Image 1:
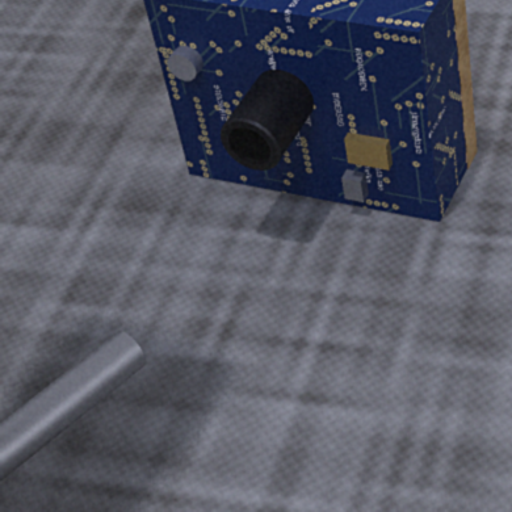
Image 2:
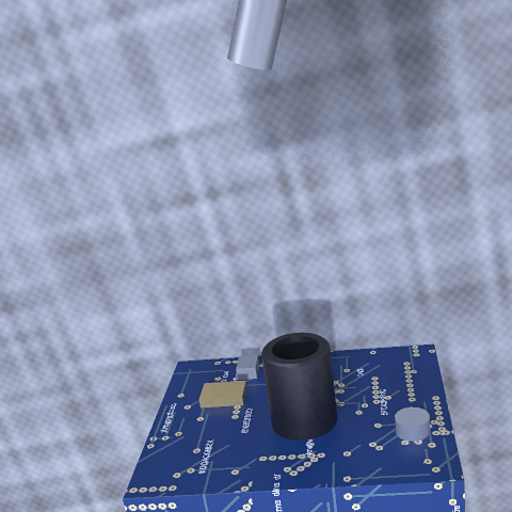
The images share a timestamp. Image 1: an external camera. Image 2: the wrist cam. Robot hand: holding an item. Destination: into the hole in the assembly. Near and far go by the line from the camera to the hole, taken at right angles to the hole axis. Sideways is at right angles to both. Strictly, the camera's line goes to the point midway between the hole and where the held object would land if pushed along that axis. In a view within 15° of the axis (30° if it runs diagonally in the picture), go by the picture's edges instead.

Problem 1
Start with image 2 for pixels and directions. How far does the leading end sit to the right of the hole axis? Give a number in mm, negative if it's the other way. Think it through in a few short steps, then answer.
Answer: Leading end at x=249, y=63, hole at x=295, y=347
Gap along the axis ≈ 45.6 mm
Pushed straight in, it lands at x=285, y=341
Its miss has a component of 8.6 px to the left
Scale that way ≈ 5.94 px/mm
Offset = 8.6 / 5.94 = 1.4 mm
Answer: -1.4
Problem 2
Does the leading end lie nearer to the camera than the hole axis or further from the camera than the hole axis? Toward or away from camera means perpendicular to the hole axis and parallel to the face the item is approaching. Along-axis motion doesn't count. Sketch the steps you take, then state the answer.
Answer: Image 2: leading end at x=249, y=63, hole at x=295, y=347
Image 1: leading end at x=131, y=348, hole at x=249, y=146
Let g be the gap along the axis, d the offset away from image 2's camera, and s the offset to the right in image 2
s ≈ -1.5 mm
In image 2 it looks 41.4 mm out along the axis: 0.88 g + 0.48 d = 41.4
In image 1 it looks 2.9 mm across the axis (right is positive): 0.67 d - 0.74 s = 2.9
Solving: g = 45.6 mm, d = 2.7 mm
Answer: further
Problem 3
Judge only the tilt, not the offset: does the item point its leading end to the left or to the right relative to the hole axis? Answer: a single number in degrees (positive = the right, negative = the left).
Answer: -20
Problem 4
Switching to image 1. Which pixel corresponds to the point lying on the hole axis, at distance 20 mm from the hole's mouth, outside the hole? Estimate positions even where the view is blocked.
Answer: x=195, y=222
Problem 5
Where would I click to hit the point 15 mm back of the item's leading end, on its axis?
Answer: x=52, y=410
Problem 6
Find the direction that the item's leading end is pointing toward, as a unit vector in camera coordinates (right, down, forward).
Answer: [0.65, -0.54, 0.53]
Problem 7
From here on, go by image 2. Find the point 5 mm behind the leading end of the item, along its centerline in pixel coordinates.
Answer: x=257, y=27
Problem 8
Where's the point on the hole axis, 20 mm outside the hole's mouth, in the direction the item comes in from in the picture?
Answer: x=281, y=235
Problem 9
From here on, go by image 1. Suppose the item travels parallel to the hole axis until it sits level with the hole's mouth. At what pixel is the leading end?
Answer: x=261, y=158
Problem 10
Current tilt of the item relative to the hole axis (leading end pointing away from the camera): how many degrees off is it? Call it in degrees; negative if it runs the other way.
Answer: -11
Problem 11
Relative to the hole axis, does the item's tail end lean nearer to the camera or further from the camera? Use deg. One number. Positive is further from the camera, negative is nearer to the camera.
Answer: 11
